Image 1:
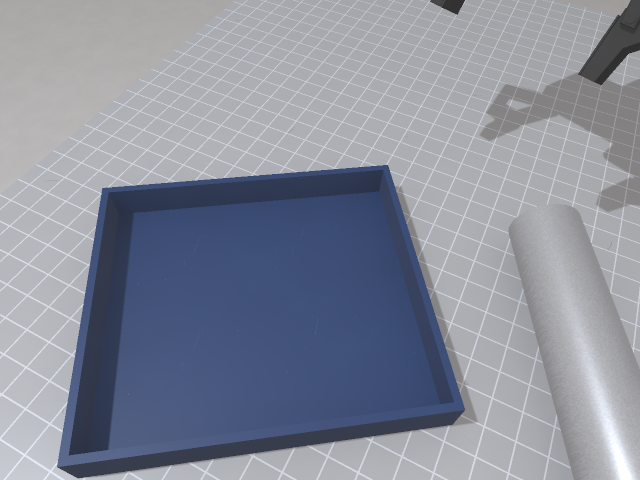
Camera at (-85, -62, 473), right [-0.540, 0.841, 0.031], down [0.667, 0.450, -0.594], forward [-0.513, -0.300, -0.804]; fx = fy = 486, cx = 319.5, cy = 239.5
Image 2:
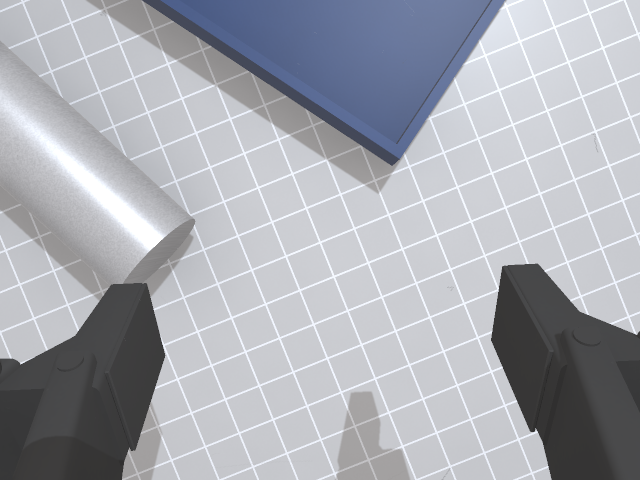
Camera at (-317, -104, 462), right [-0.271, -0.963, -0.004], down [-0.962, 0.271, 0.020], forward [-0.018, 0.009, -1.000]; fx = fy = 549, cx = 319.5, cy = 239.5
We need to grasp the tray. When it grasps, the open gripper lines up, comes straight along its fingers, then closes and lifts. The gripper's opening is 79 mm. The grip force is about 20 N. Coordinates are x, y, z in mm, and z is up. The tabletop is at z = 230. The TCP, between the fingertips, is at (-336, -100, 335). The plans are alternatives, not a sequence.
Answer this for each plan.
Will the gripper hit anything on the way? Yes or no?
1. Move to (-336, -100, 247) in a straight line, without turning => No
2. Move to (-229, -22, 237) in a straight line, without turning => Yes
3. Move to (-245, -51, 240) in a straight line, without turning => Yes
